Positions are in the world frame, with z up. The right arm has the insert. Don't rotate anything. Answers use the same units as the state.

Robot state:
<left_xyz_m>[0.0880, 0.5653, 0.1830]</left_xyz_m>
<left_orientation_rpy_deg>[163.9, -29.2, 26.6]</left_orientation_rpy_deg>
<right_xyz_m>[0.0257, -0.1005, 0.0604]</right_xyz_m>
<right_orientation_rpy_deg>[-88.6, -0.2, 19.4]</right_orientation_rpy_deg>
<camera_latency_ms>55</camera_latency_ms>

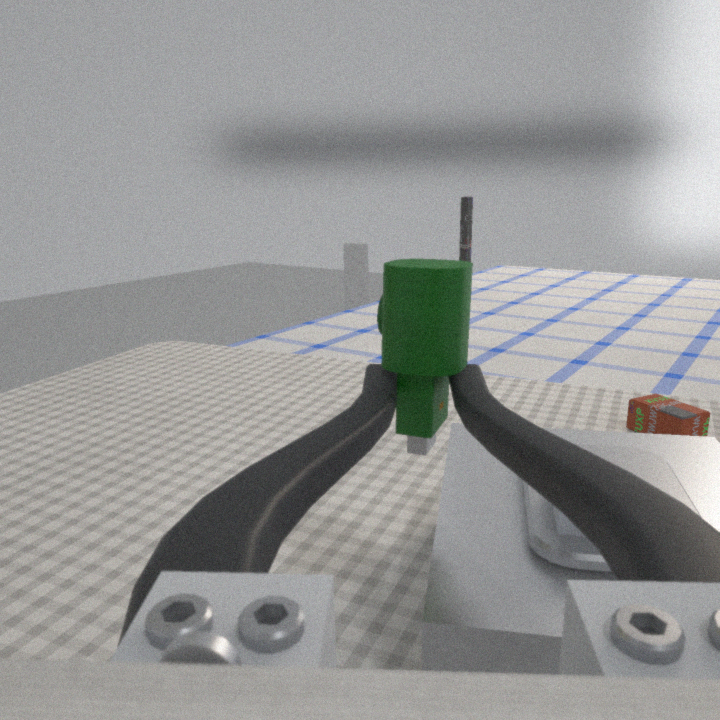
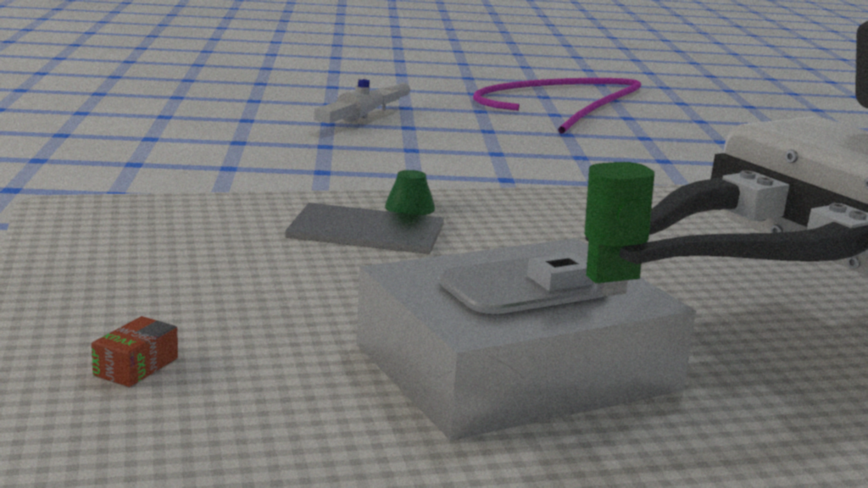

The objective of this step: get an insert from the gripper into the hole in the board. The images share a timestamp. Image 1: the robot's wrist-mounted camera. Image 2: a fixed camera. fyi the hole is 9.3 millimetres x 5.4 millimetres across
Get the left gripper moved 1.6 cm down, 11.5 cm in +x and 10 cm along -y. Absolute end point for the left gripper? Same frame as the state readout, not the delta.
[0.2030, 0.4653, 0.1670]
